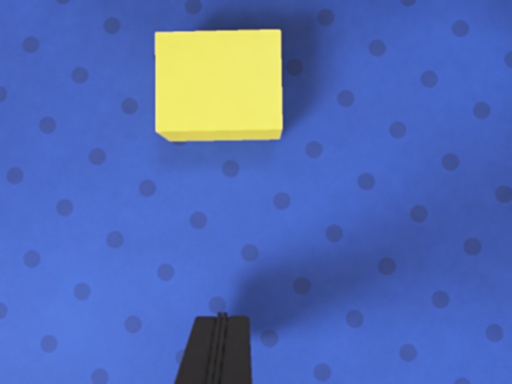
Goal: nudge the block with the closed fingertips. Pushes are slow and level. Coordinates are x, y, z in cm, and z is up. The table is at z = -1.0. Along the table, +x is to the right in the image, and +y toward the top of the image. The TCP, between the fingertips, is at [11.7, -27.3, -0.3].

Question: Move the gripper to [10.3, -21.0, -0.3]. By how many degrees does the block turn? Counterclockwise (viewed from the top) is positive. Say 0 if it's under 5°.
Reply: -46
